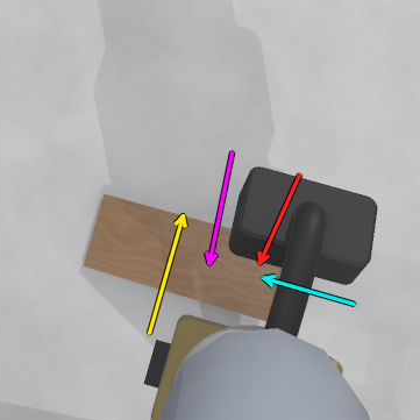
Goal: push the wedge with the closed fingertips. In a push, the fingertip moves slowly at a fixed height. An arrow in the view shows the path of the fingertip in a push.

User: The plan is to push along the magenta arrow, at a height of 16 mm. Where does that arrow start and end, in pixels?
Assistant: From [232, 152] to [209, 263]

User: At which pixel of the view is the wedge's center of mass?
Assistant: [208, 262]

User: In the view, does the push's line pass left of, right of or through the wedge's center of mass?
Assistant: Through it

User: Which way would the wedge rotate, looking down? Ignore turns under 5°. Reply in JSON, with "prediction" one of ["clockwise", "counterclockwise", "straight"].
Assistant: {"prediction": "straight"}
